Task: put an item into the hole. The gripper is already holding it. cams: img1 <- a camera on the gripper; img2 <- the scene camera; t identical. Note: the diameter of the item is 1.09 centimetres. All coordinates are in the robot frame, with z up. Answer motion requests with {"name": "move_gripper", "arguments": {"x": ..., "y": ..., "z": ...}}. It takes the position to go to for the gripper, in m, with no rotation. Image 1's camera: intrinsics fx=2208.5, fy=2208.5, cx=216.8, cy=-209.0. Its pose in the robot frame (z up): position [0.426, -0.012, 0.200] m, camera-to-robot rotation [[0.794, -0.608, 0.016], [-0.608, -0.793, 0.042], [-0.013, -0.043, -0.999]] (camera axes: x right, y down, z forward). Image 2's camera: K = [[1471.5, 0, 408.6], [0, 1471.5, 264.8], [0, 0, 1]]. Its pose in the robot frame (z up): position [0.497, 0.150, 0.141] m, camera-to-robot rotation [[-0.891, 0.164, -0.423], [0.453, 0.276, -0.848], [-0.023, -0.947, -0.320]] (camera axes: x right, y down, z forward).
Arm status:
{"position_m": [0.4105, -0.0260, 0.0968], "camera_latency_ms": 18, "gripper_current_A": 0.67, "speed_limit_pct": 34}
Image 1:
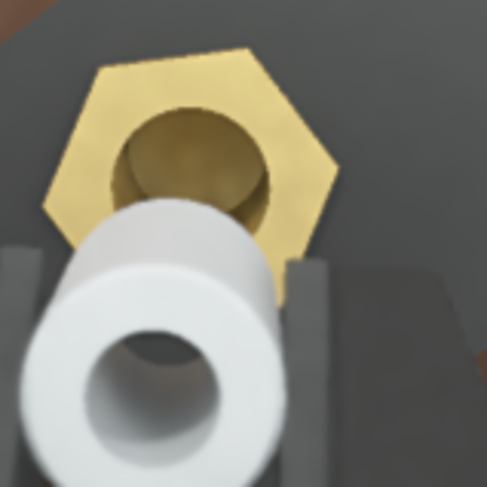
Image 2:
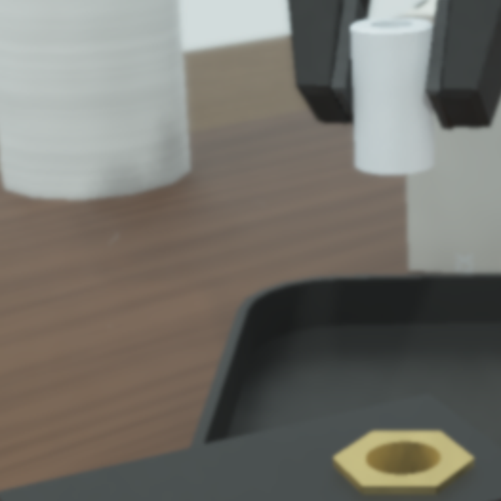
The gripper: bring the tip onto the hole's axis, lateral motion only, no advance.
{"name": "move_gripper", "arguments": {"x": 0.4104, "y": -0.0260, "z": 0.0968}}
